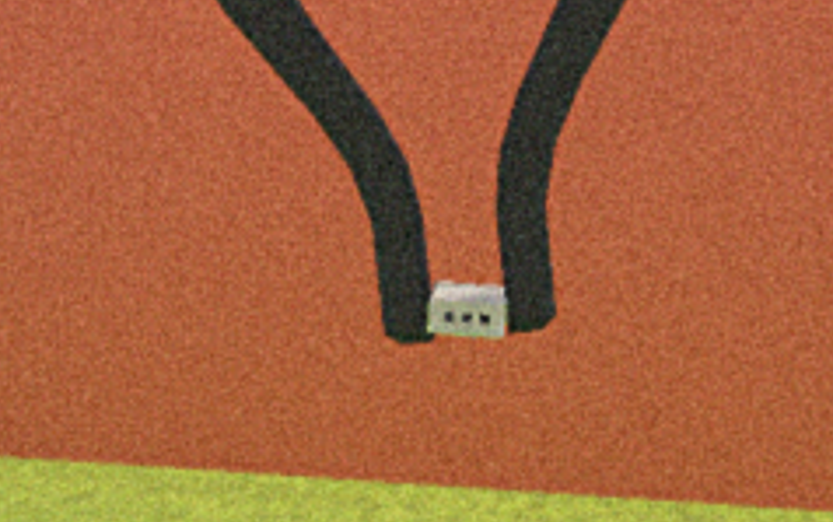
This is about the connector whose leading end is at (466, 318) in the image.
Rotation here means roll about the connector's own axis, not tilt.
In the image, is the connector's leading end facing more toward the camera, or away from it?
Toward

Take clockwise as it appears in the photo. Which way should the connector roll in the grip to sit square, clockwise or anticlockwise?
Anticlockwise
